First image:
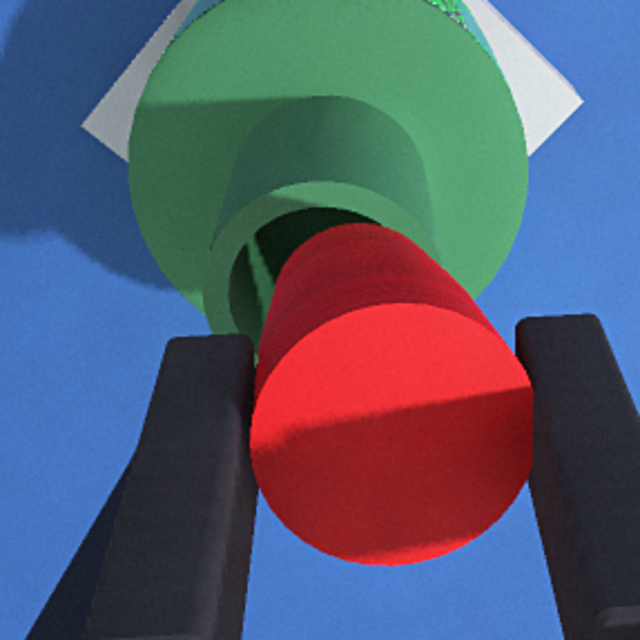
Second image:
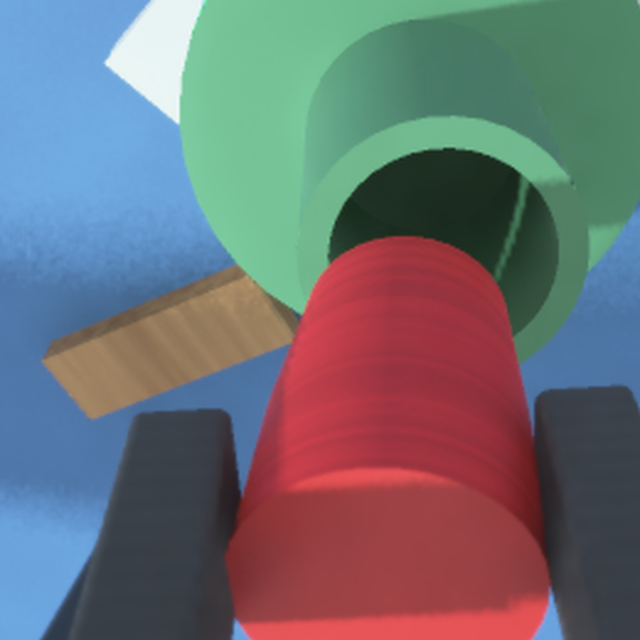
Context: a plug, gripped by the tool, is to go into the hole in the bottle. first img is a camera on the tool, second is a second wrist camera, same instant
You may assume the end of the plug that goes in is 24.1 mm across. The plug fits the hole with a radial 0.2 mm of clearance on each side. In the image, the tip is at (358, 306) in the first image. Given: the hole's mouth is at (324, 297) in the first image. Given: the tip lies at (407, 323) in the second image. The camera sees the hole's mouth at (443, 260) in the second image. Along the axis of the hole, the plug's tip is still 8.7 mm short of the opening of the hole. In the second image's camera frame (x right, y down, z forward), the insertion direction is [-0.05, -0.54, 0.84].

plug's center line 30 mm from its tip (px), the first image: (388, 410)
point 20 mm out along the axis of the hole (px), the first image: (321, 376)
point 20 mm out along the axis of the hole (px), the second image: (459, 350)
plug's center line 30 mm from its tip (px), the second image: (390, 532)
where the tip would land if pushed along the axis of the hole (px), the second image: (403, 286)
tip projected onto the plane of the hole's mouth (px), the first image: (357, 275)

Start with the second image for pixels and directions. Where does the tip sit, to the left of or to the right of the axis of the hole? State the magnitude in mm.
left, 4.6 mm

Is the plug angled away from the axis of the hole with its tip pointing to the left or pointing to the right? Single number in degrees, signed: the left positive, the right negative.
-6

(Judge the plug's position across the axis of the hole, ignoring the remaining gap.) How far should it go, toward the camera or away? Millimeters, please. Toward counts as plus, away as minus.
+2.4 mm

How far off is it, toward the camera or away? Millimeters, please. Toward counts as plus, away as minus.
-2.4 mm

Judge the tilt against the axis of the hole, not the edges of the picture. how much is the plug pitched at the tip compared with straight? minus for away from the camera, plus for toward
+7°

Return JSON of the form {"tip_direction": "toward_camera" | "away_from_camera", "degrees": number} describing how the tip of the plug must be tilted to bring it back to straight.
{"tip_direction": "away_from_camera", "degrees": 7}
